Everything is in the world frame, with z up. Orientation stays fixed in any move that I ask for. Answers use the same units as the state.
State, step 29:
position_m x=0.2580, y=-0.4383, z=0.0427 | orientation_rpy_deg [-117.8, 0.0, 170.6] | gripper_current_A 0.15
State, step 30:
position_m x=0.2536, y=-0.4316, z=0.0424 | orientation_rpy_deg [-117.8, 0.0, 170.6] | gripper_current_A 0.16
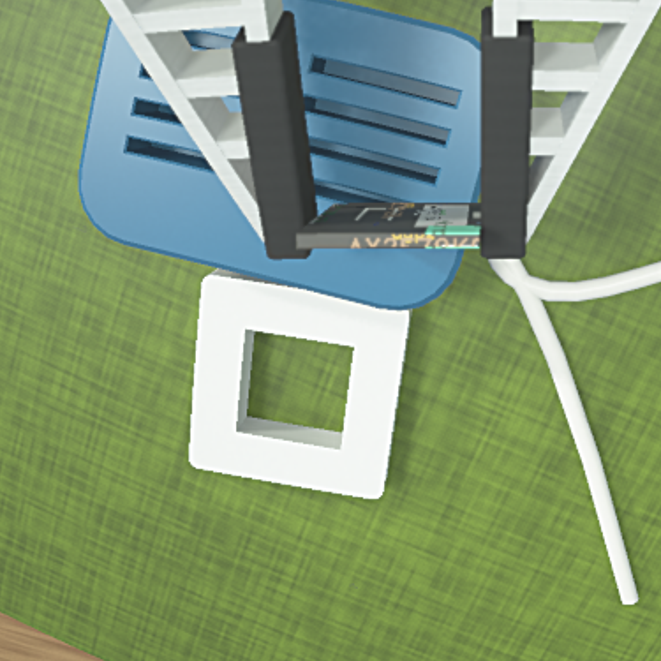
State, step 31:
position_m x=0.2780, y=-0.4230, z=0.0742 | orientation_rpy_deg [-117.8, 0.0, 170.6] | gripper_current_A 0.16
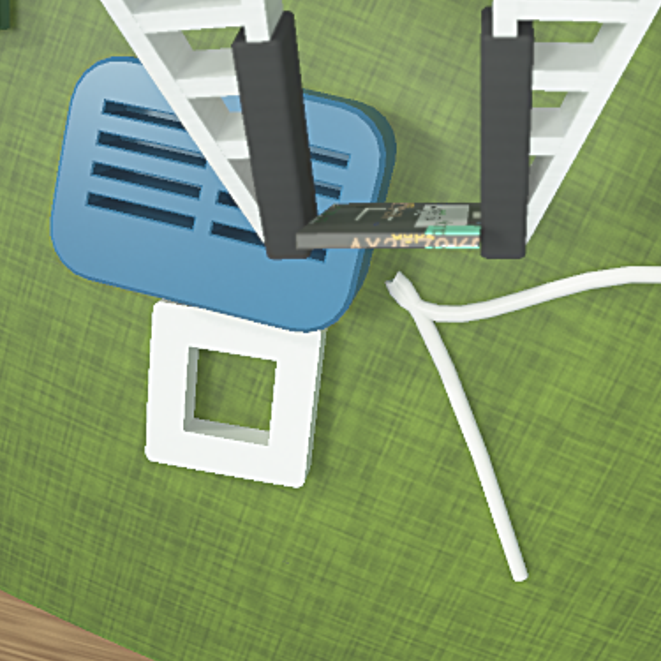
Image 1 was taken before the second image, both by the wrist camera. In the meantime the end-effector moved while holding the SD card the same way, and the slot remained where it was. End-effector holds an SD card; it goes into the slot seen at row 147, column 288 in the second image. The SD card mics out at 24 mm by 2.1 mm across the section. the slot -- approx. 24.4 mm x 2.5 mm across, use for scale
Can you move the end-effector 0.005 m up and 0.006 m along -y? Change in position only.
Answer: x=0.0000, y=-0.0060, z=0.0050
